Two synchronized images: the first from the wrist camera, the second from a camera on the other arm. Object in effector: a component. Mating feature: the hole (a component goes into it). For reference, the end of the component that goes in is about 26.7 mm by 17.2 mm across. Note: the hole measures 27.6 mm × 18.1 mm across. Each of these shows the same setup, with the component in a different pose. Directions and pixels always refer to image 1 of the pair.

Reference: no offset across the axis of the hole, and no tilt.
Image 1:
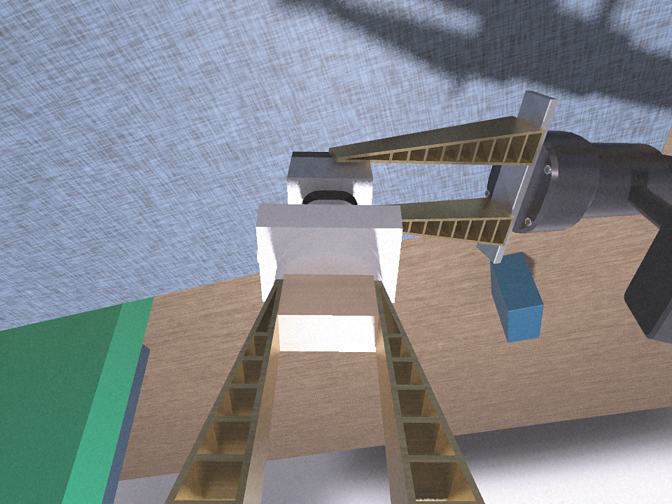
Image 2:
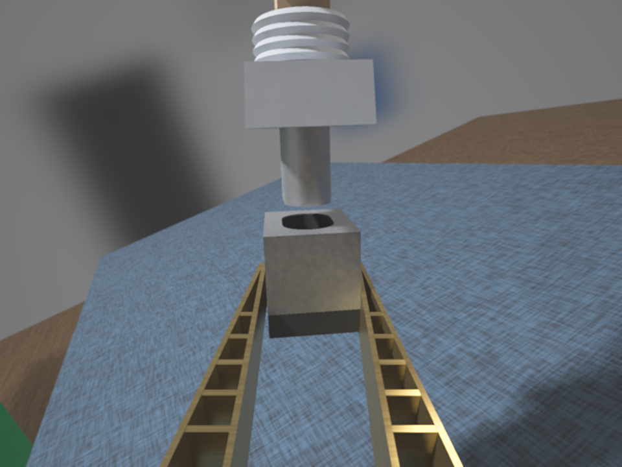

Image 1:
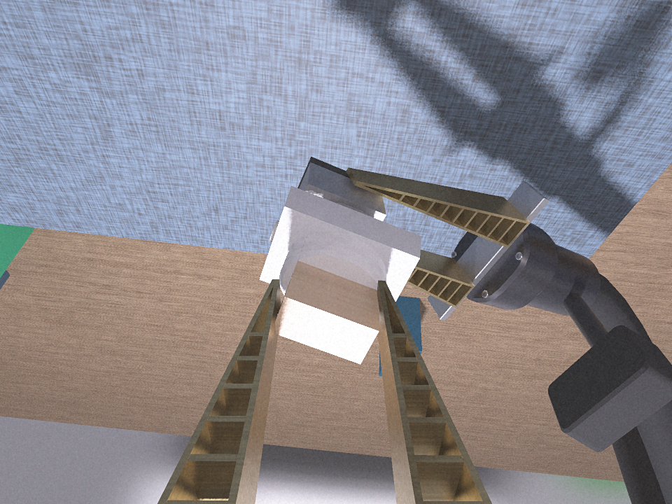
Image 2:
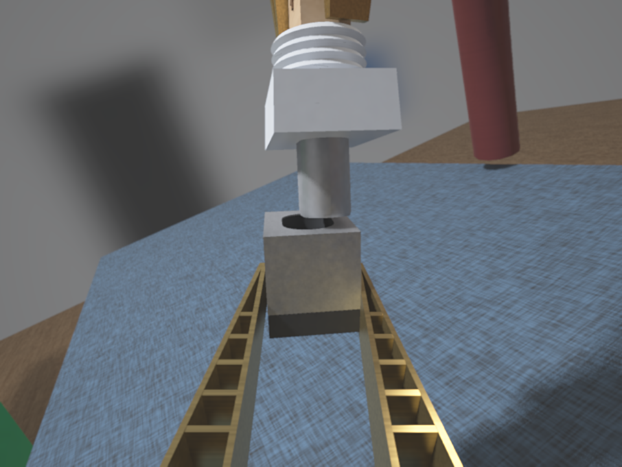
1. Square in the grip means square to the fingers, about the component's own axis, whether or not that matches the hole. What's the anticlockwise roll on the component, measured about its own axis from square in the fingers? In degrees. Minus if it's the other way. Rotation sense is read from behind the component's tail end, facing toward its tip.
-19
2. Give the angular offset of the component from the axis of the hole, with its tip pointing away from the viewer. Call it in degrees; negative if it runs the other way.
+3

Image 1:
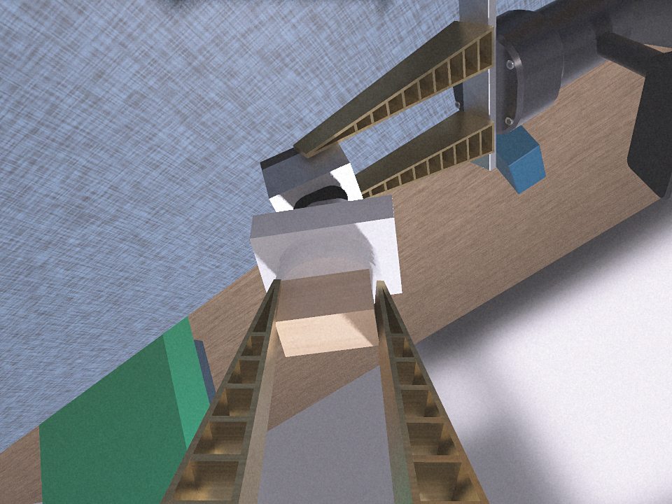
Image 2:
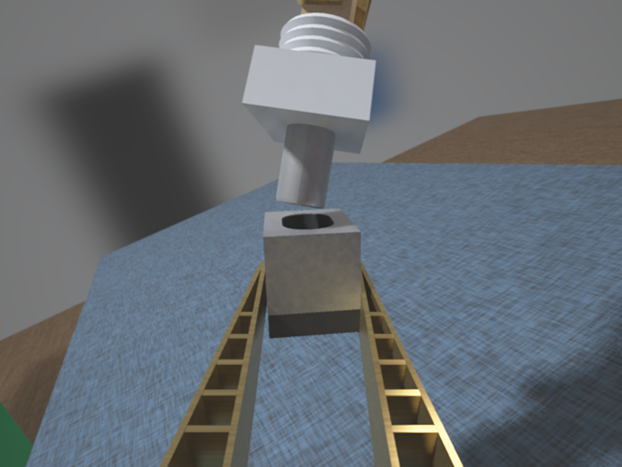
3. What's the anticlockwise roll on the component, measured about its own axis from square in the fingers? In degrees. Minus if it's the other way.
+10
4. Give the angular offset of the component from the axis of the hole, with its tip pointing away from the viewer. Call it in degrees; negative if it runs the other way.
+12

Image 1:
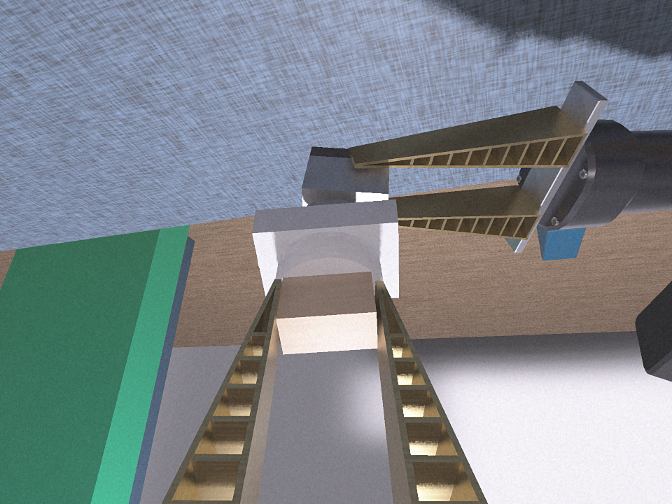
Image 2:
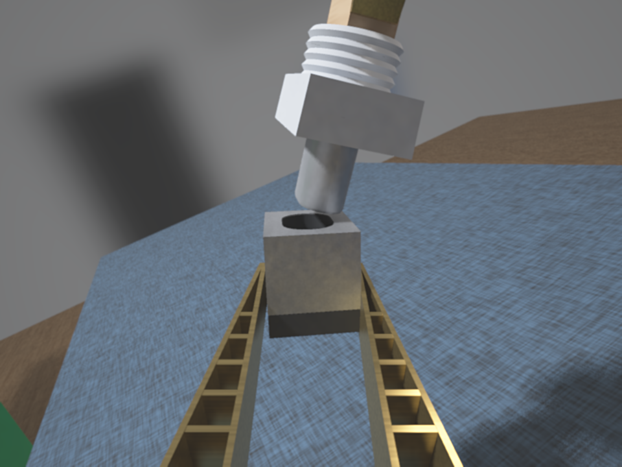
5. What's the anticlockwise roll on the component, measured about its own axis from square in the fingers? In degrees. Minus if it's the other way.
+6
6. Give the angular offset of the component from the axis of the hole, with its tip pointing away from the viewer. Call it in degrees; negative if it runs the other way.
+14

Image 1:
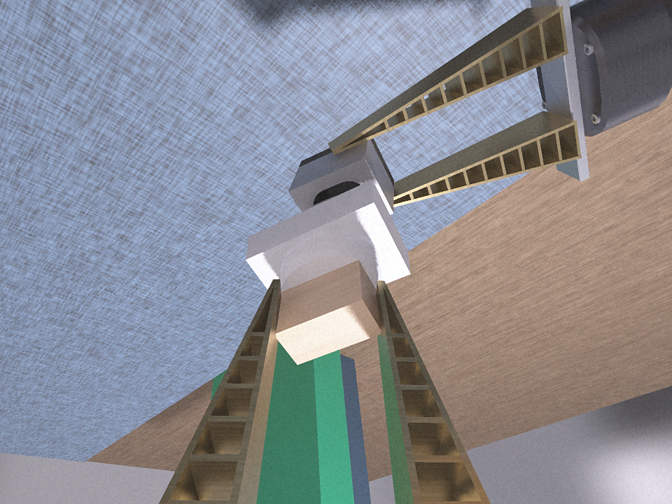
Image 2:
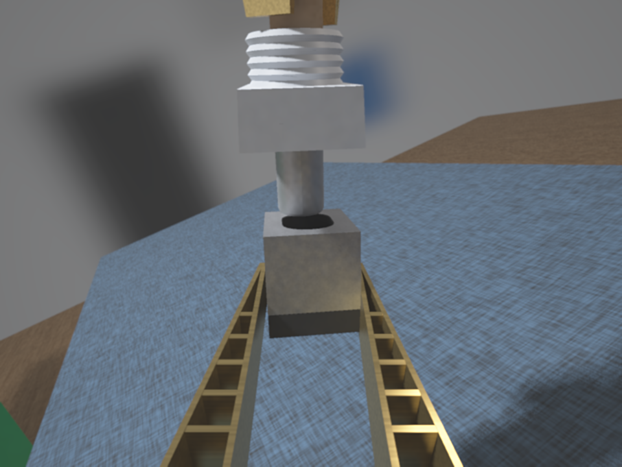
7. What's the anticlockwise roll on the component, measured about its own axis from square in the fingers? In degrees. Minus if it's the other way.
+28
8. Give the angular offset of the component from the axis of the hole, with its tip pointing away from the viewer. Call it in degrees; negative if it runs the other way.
+4
